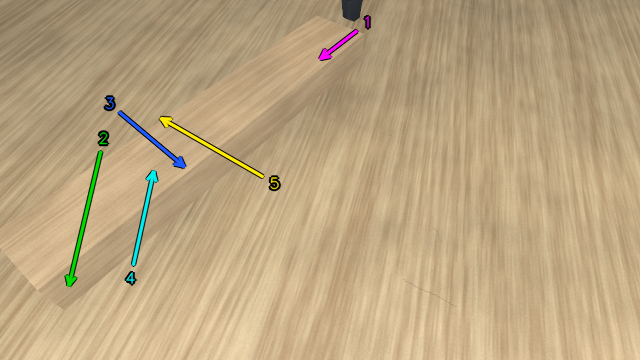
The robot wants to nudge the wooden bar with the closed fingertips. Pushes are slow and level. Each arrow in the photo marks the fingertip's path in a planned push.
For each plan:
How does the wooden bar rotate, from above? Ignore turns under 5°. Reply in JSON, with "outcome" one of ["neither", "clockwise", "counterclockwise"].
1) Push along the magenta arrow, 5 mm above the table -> {"outcome": "neither"}
